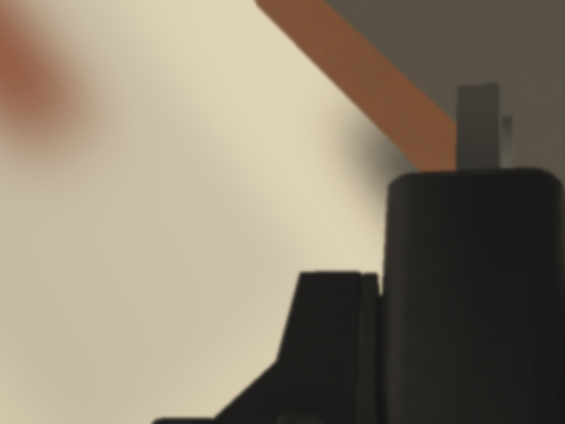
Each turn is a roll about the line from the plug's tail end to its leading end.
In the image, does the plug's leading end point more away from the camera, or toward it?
Away
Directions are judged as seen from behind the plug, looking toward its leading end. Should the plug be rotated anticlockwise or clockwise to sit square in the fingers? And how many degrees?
14° clockwise
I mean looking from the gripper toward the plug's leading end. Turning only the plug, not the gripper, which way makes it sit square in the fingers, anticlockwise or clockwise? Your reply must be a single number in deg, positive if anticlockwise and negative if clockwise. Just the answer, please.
-14
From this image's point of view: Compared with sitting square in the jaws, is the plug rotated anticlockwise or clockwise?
Anticlockwise
